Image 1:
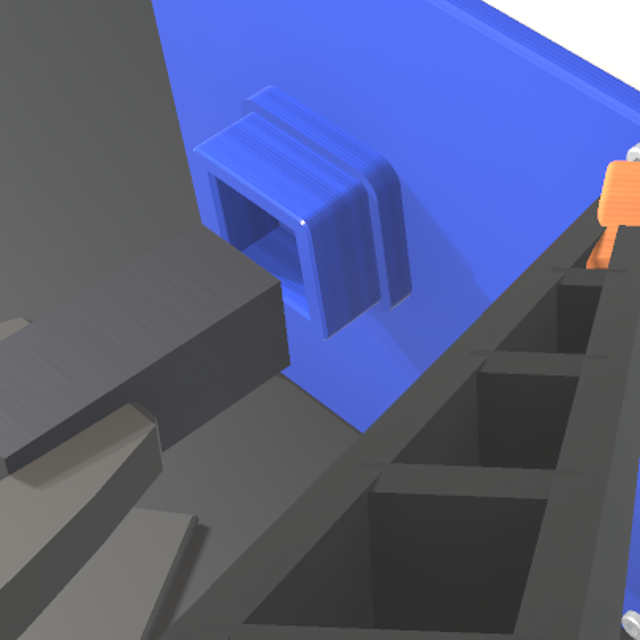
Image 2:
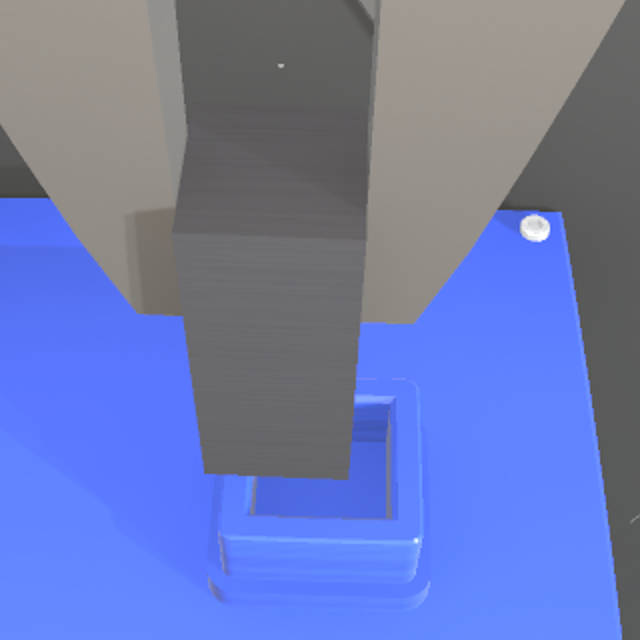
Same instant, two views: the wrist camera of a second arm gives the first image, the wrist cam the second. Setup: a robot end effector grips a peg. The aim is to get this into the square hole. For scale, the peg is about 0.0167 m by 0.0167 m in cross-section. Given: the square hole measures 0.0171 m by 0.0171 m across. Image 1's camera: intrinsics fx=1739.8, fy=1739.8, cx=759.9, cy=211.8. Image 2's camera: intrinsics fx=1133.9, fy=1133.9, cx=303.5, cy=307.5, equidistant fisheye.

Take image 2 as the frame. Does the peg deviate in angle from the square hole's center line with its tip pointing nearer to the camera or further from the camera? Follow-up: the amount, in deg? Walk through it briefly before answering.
If it were straight, the peg would be seen about 35° from end-on
It's seen about 32° from end-on
Its tail end leans 35 - 32 = 3° nearer to the camera, so its tip points further from the camera
Answer: 3 deg further
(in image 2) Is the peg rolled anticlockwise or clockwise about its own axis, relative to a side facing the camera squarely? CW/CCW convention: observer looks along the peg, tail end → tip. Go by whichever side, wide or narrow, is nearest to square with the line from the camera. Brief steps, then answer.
Across its tip, its midline runs from (210, 413) to (350, 418)
Square to the camera, that would run from (210, 417) to (350, 414)
So it's rolled about 4° clockwise
Answer: clockwise
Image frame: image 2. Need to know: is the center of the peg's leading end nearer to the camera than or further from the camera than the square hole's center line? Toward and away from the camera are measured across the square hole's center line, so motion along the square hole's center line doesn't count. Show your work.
Image 2: tip at (280, 416), square hole at (322, 454)
Image 1: tip at (245, 294), square hole at (259, 246)
Let g be the gap along the axis, d the offset away from image 2's camera, and s the offset to the right in image 2
s ≈ -5.2 mm
In image 2 it looks 4.4 mm out along the axis: 0.54 g + 0.84 d + 0.03 s = 4.4
In image 1 it looks 5.3 mm out along the axis: 0.92 g + 0.29 d + 0.26 s = 5.3
Solving: g = 6.9 mm, d = 1.0 mm
Answer: further
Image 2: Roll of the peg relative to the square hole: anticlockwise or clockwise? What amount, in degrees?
1 deg clockwise
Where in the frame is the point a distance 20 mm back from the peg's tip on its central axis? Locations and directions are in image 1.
(125, 371)
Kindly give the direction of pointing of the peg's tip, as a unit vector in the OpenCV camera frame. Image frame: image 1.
[0.61, -0.48, 0.63]
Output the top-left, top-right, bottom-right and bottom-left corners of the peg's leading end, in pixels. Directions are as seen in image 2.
(216, 356), (351, 361), (348, 480), (204, 473)
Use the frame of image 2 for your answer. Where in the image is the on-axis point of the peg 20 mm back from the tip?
(277, 315)
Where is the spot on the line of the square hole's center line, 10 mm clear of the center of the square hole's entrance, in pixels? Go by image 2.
(324, 407)
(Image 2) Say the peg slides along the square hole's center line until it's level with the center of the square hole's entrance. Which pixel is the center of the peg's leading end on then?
(280, 448)
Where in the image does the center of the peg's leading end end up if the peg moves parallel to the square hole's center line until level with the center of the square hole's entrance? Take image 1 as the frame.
(284, 267)
